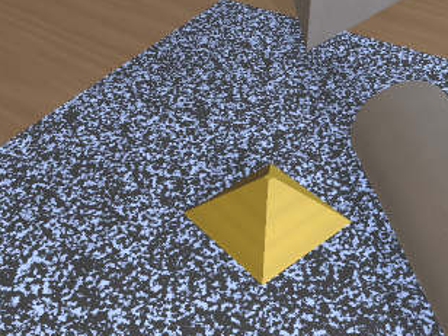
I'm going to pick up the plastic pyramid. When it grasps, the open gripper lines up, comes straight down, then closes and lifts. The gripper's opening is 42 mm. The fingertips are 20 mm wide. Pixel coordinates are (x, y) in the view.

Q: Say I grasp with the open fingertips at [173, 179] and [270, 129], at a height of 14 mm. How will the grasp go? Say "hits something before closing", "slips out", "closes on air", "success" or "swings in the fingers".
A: closes on air
